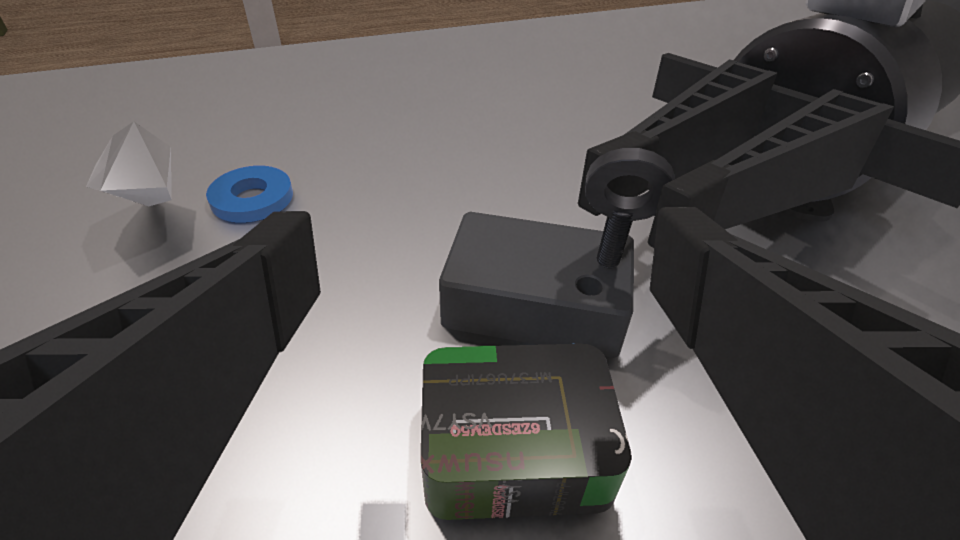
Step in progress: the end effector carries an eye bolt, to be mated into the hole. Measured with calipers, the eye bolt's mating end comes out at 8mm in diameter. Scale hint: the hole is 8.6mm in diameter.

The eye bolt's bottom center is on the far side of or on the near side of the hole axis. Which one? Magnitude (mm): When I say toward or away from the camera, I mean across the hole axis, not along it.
far side, 10.9 mm
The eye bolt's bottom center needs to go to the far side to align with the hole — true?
no
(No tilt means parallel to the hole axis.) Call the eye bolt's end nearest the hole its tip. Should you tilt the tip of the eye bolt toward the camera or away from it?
toward
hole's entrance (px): (589, 285)
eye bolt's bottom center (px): (608, 259)
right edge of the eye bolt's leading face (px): (619, 262)
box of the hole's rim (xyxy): [576, 275, 603, 294]
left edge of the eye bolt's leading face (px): (596, 256)
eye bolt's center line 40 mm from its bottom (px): (633, 172)
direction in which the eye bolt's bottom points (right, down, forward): [0.02, 0.58, 0.81]
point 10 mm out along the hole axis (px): (594, 262)
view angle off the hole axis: 46 degrees
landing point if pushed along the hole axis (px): (606, 265)
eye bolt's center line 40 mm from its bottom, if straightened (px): (633, 155)
